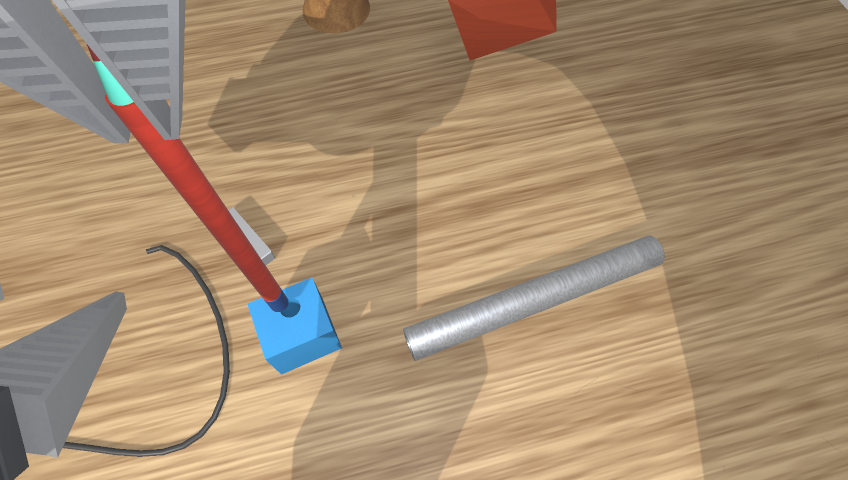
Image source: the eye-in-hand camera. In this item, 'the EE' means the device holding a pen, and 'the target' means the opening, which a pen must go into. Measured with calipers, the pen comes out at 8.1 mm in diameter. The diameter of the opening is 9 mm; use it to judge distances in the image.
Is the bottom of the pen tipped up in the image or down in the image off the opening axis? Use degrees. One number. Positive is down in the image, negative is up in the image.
0
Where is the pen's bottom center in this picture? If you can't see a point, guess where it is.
(279, 303)
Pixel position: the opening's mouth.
(290, 307)
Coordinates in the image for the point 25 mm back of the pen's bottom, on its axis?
(263, 281)
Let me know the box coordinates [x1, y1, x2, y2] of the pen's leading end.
[272, 297, 286, 310]
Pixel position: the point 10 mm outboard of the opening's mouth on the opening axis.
(284, 299)
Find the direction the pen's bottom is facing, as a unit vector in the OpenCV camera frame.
[0.01, 0.45, 0.89]
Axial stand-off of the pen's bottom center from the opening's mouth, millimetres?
5.4 mm
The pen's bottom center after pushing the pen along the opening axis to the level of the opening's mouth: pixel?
(282, 308)
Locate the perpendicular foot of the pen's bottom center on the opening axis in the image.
(287, 303)
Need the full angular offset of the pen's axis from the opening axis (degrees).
0
